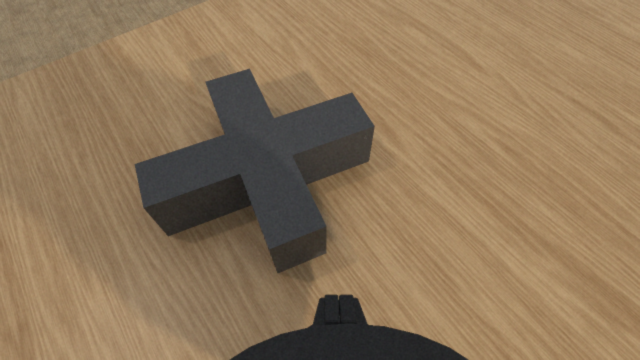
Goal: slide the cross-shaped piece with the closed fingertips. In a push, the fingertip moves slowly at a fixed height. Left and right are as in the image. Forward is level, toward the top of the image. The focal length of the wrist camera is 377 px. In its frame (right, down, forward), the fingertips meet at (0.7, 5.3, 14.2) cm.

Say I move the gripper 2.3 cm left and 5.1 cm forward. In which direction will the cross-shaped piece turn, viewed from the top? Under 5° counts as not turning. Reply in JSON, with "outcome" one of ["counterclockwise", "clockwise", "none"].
{"outcome": "none"}
